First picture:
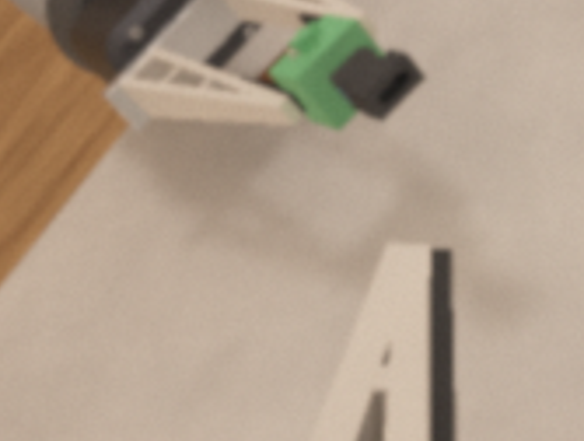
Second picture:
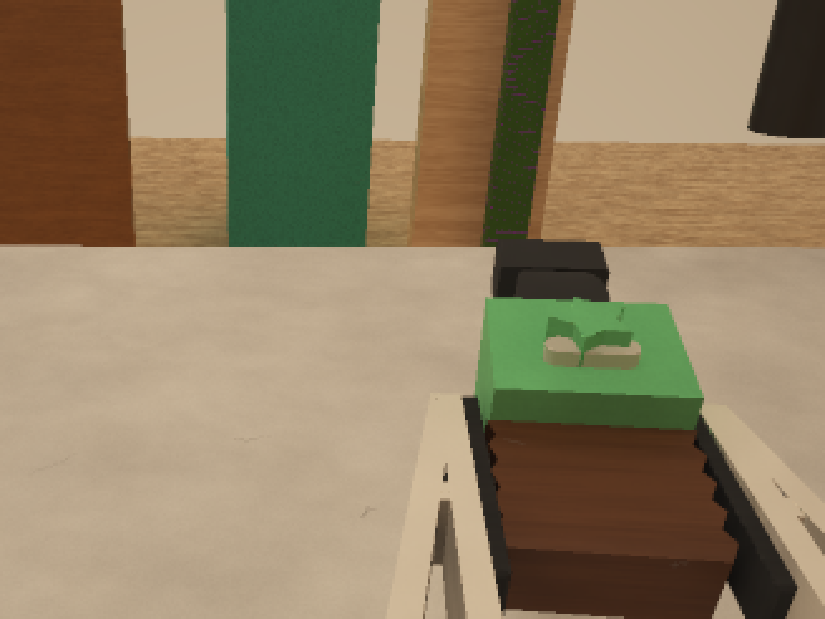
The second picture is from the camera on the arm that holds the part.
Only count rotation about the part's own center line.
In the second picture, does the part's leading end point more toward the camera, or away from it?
Away

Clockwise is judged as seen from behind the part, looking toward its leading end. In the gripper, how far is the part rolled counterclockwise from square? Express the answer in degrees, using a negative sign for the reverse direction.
1
